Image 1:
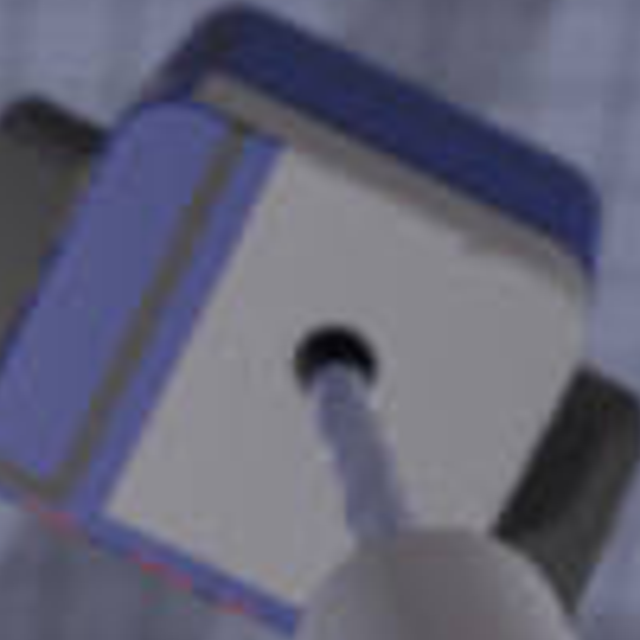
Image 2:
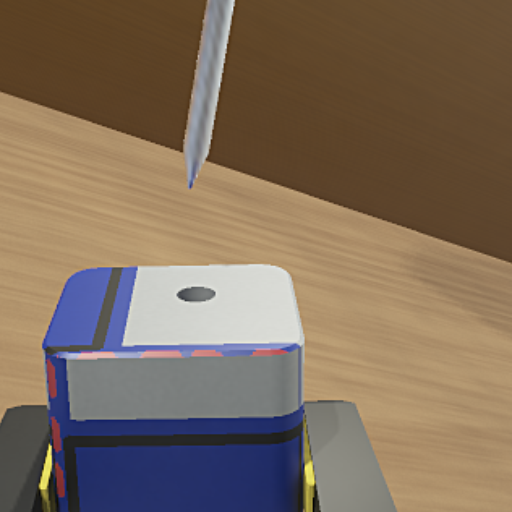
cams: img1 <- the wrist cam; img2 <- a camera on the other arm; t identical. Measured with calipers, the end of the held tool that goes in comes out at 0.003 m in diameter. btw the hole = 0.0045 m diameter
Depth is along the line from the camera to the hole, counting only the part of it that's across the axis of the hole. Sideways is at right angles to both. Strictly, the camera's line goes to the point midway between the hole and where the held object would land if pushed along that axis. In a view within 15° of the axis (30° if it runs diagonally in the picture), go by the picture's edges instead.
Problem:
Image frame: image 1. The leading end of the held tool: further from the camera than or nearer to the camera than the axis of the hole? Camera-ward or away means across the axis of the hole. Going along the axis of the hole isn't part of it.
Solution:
Nearer

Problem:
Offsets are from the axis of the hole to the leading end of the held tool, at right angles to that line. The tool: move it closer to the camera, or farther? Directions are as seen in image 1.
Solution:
Farther

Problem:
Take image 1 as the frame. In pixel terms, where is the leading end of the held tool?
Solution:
(329, 368)

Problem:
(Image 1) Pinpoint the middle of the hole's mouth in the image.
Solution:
(334, 365)

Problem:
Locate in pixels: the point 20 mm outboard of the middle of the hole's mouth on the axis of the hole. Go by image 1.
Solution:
(291, 478)

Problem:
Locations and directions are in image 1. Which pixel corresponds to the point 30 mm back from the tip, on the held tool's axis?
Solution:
(401, 573)

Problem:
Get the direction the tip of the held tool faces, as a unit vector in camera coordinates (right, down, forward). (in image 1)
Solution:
[-0.17, -0.25, 0.95]

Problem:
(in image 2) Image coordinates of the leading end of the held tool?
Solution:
(189, 188)

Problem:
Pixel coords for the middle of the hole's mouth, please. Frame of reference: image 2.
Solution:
(196, 294)

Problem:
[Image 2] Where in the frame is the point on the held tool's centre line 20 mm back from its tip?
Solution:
(218, 13)

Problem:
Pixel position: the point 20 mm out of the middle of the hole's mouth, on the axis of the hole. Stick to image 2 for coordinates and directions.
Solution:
(191, 125)

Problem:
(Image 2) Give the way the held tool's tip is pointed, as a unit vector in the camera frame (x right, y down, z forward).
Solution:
[-0.16, 0.96, 0.23]

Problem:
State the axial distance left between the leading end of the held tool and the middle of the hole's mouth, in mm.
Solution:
11.8 mm

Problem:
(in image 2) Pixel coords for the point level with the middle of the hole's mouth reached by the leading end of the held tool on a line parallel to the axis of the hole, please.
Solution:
(192, 283)

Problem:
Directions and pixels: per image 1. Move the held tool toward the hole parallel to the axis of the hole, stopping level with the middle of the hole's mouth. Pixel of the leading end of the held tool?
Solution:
(353, 308)

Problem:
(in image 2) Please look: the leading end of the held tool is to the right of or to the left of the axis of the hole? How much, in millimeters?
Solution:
Left, 0.4 mm
